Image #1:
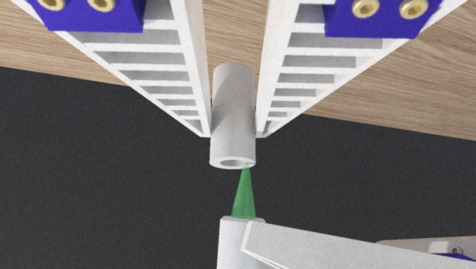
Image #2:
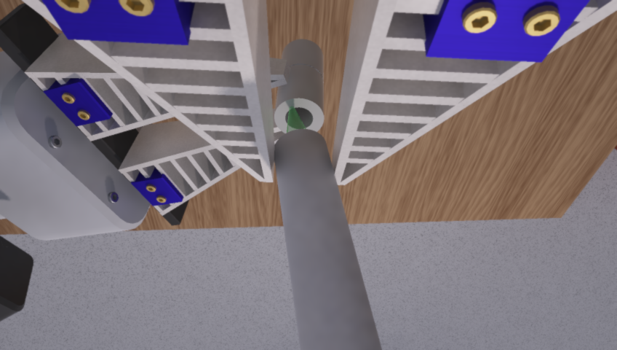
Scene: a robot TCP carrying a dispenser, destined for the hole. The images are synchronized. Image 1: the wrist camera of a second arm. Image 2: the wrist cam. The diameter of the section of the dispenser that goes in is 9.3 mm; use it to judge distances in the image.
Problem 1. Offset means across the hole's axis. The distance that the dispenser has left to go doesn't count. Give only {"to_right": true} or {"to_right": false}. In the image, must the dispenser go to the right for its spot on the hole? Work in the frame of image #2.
{"to_right": true}
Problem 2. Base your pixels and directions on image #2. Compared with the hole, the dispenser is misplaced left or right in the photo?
Left
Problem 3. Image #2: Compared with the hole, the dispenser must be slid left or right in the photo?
Right
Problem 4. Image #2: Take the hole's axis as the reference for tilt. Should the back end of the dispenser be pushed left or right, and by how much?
Left, 10°
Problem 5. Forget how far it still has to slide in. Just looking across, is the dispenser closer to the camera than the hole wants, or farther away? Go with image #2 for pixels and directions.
closer
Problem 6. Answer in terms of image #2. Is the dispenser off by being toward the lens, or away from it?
Toward the lens, 5 mm.
